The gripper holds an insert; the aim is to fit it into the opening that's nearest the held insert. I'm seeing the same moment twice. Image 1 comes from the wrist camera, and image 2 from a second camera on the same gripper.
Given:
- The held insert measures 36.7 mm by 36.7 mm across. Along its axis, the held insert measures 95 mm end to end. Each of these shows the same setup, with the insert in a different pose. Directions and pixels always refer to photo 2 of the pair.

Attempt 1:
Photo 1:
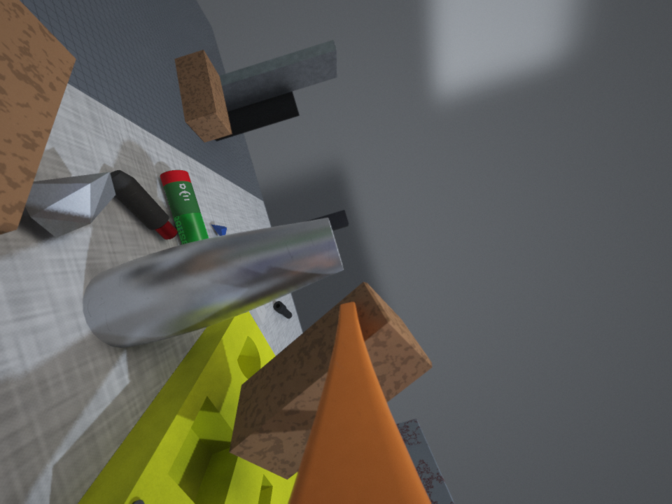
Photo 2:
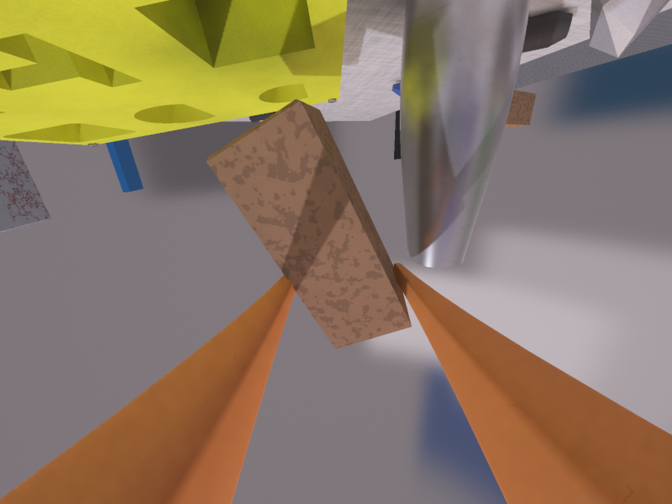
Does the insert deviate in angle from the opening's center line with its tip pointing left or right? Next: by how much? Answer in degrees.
left, 18 degrees
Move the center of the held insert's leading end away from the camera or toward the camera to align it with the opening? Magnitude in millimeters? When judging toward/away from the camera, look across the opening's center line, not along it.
toward, 5.0 mm
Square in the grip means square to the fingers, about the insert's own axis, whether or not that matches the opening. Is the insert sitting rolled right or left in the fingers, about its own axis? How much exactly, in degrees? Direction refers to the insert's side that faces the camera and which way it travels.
left, 6 degrees

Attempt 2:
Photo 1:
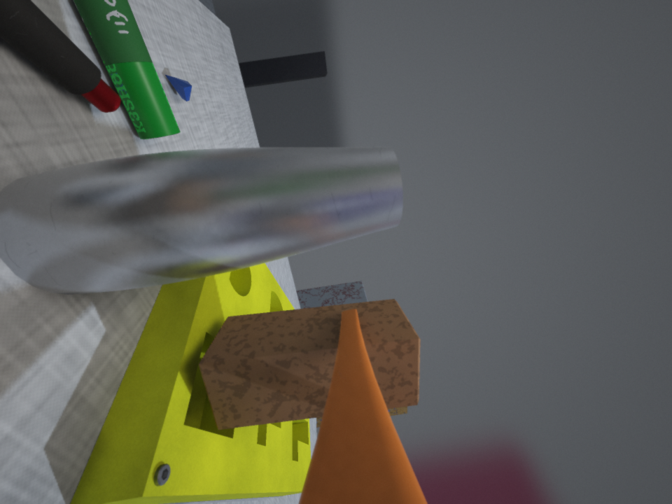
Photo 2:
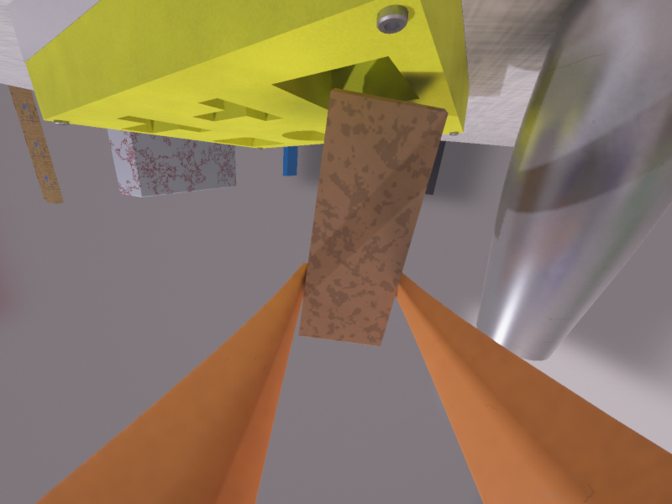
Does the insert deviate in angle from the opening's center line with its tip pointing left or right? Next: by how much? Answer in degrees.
right, 10 degrees
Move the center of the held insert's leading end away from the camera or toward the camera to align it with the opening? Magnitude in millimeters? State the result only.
0.0 mm
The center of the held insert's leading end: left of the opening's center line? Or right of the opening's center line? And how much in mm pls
right, 11.1 mm
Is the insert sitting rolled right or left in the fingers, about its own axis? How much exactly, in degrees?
0 degrees

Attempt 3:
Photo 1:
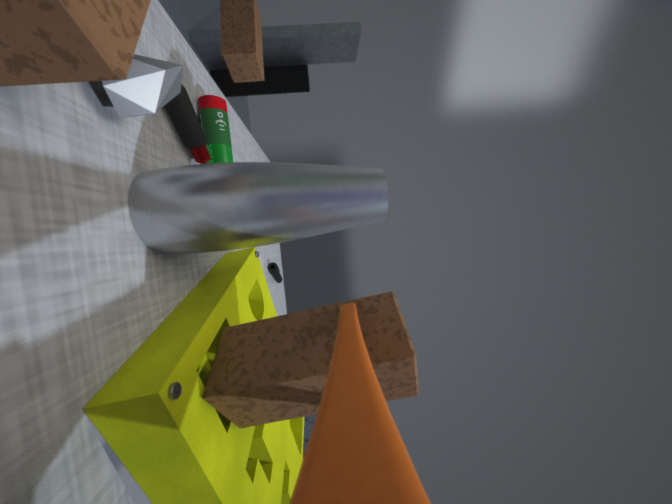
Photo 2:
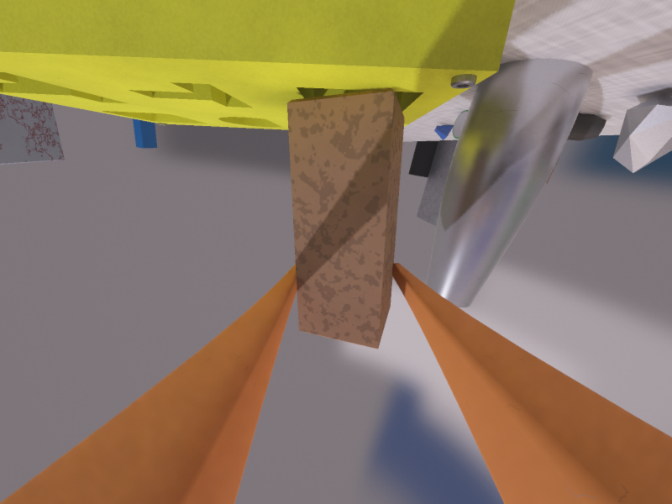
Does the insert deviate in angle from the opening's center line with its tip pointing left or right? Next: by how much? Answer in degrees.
left, 3 degrees
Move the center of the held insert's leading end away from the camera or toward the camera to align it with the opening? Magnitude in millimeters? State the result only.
away, 3.5 mm
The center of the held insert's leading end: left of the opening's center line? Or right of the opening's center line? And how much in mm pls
left, 1.9 mm
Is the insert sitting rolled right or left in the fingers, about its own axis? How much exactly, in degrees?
left, 20 degrees

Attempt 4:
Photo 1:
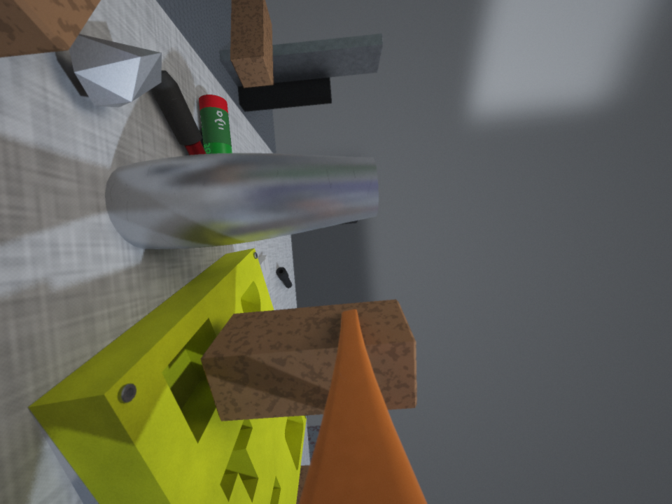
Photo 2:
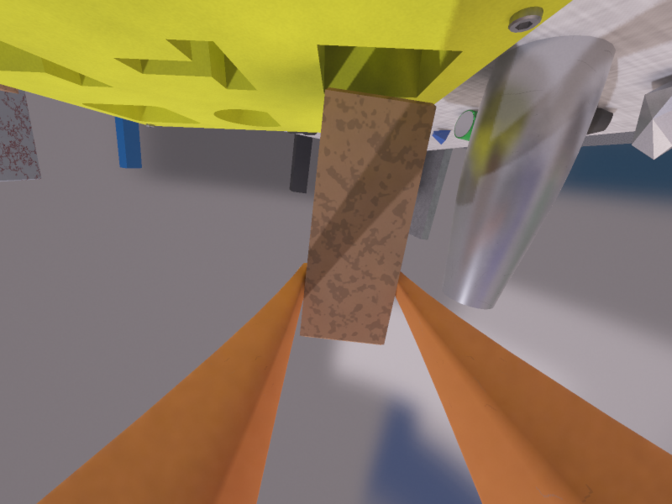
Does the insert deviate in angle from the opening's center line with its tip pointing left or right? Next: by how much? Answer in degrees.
right, 5 degrees
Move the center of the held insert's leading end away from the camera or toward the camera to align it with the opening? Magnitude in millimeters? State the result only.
toward, 5.9 mm
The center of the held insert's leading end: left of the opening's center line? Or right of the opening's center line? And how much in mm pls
left, 0.8 mm
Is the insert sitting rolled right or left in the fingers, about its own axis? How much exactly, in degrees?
0 degrees

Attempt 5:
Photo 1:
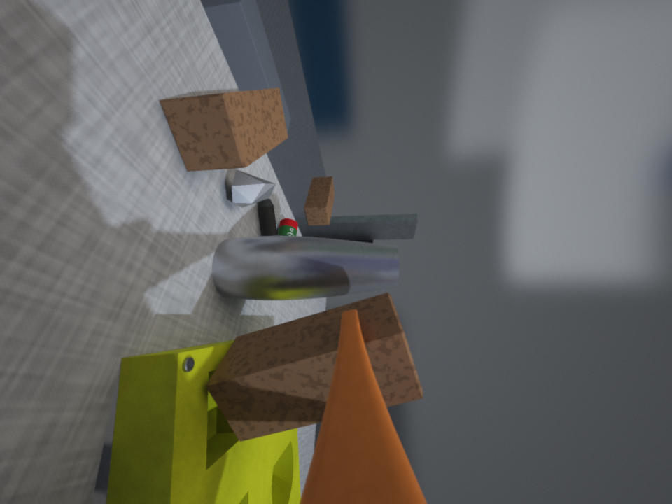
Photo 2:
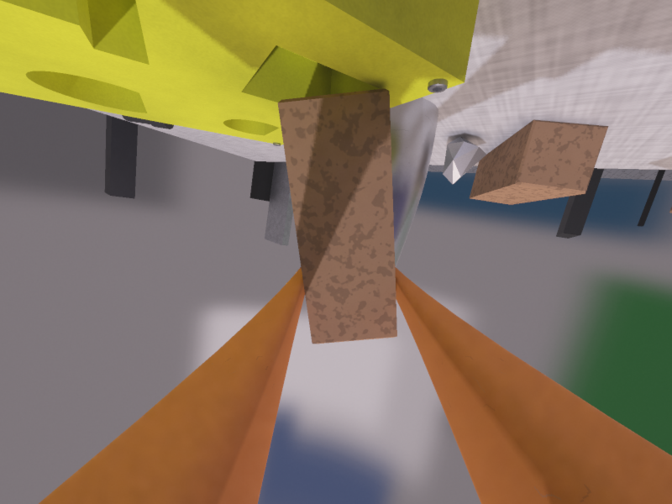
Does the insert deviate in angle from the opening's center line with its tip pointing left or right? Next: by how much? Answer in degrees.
left, 10 degrees
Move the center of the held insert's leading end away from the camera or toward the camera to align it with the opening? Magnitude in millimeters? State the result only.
toward, 3.6 mm
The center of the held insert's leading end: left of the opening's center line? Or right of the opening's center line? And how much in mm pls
right, 9.2 mm
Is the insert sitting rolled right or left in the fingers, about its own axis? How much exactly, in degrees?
0 degrees

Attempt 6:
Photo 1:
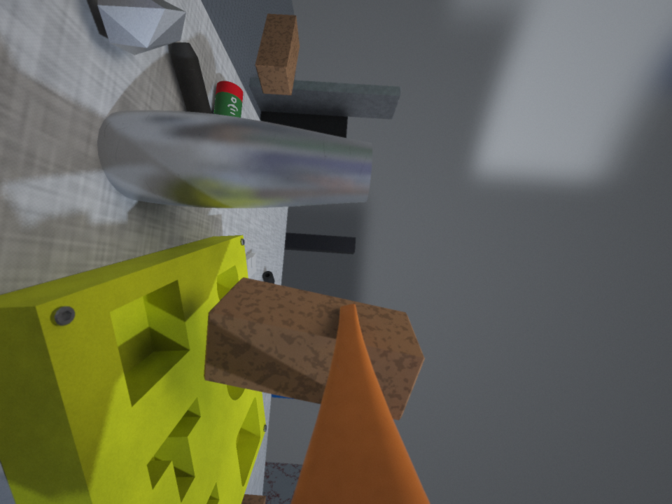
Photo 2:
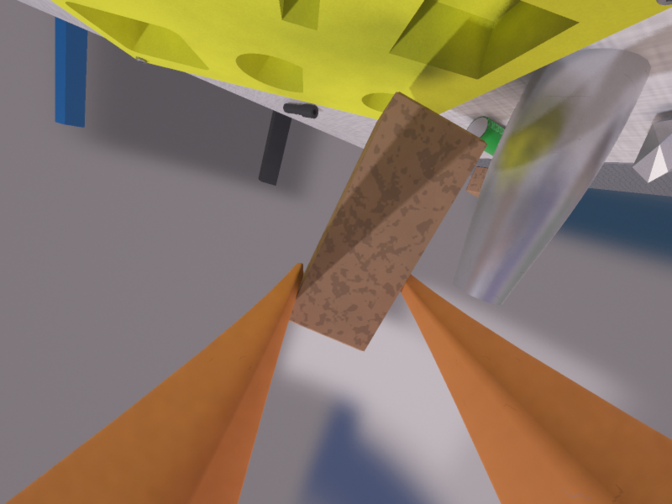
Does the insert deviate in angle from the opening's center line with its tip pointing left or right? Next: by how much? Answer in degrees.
right, 14 degrees
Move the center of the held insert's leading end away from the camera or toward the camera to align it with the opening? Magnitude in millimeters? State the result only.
toward, 10.0 mm
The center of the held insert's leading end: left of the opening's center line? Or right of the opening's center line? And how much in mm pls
left, 5.8 mm
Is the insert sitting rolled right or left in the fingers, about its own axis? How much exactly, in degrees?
right, 1 degree
